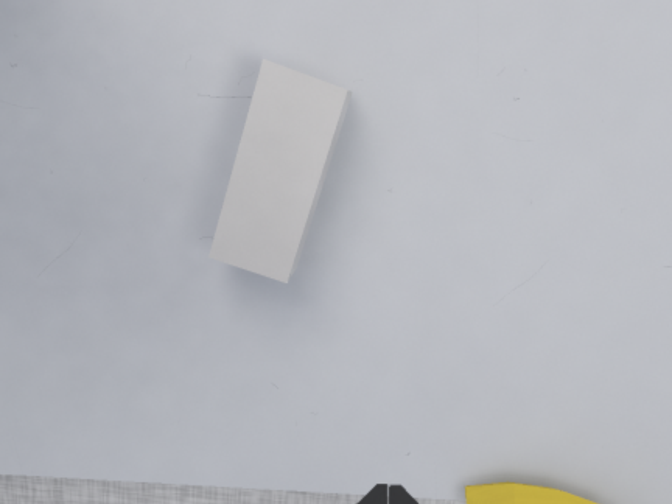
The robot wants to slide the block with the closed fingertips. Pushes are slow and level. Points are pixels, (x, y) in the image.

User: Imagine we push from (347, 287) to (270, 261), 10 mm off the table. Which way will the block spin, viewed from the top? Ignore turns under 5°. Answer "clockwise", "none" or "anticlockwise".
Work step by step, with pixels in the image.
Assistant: In the image, it goes mostly left.
The center of mass is at (281, 173).
The push's line passes below the center of mass.
Pushing left, below the center of mass, turns it clockwise.
Answer: clockwise
